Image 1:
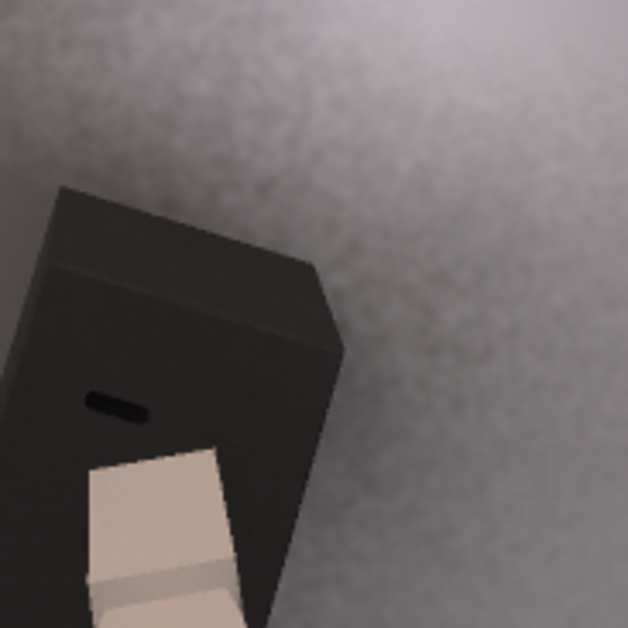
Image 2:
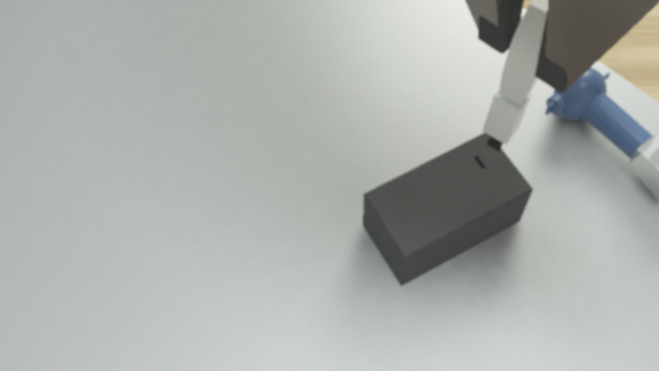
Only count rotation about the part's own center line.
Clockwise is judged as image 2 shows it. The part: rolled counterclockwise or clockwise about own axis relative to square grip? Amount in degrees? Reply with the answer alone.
counterclockwise, 8.6°
